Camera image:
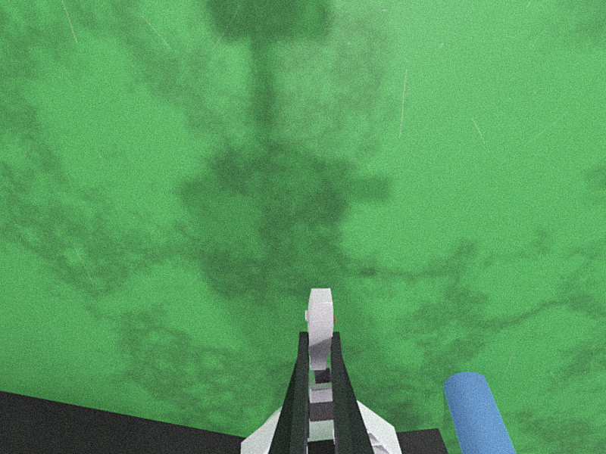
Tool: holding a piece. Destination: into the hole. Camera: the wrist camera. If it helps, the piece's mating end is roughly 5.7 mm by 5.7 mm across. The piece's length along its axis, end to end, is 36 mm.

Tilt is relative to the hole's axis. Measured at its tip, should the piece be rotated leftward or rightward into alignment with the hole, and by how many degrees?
Rightward, 1.7°
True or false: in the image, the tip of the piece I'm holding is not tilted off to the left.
False
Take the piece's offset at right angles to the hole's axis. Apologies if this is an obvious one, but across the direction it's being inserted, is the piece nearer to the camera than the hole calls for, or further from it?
nearer
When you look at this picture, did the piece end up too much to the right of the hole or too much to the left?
left
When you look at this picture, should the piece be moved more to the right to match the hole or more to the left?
right
